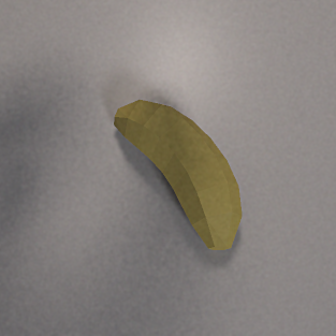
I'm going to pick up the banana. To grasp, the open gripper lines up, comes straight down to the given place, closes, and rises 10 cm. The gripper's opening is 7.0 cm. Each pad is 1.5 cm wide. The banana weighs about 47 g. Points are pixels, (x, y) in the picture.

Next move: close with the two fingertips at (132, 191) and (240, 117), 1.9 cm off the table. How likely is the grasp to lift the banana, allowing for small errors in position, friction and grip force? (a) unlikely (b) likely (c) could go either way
c
